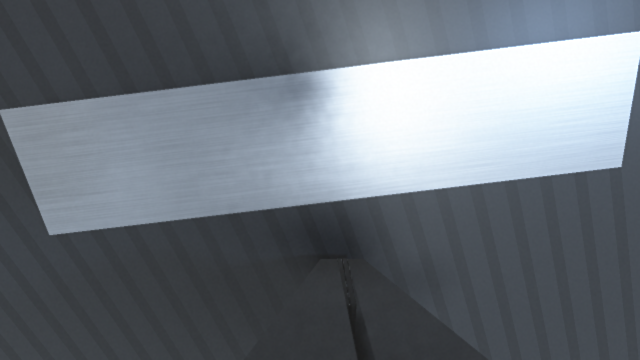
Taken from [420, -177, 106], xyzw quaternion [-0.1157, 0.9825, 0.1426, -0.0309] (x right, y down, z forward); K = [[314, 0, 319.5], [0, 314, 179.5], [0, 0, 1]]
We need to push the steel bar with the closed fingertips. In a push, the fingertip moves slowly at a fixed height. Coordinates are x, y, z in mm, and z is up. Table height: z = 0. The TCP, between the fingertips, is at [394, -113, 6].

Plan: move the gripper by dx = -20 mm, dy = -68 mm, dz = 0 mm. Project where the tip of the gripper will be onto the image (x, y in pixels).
[455, 108]

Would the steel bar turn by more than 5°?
Yes.

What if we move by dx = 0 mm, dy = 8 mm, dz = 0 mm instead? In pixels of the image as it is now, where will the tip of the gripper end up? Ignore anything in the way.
[335, 296]

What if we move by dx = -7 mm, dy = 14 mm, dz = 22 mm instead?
[358, 359]

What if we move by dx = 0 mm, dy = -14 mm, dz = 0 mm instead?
[351, 245]

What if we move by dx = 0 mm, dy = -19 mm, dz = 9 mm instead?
[358, 244]
